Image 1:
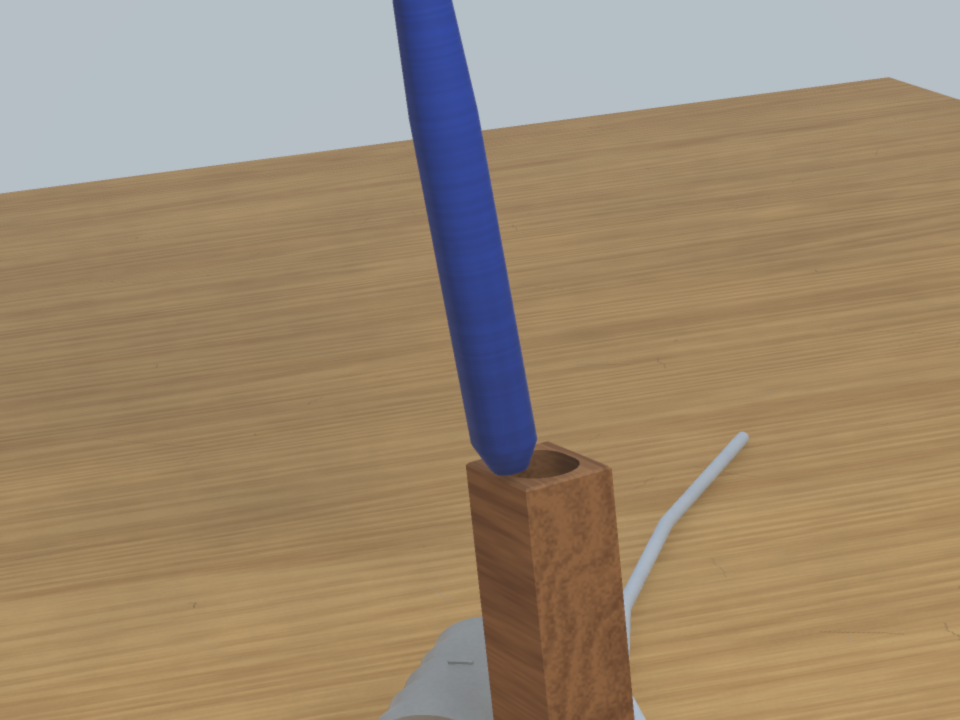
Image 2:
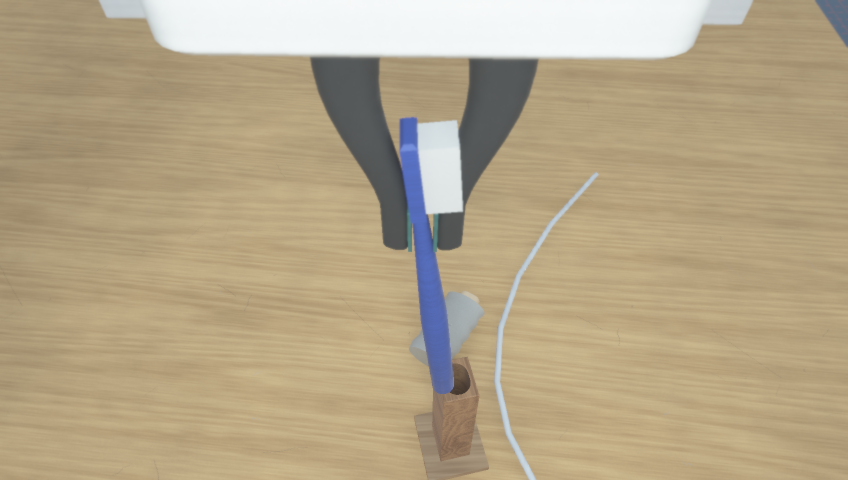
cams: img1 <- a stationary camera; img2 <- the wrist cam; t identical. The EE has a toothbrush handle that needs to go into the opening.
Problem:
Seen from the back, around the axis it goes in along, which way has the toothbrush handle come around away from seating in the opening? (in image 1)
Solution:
Clockwise

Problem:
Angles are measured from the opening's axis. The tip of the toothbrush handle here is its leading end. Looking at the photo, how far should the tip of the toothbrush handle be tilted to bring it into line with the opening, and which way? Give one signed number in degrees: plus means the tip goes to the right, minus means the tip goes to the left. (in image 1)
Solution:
-4.3°

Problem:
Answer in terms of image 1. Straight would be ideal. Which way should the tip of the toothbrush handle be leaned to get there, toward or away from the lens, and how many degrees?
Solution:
Toward the lens, 2.7°

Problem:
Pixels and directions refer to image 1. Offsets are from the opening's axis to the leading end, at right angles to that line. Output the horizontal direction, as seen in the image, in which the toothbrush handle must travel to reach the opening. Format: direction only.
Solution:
right

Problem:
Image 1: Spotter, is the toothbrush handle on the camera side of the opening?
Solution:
Yes

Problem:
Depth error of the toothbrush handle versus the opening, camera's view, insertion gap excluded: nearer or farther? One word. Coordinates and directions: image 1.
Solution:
nearer

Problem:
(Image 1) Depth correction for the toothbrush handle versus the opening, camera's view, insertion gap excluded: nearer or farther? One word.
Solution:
farther
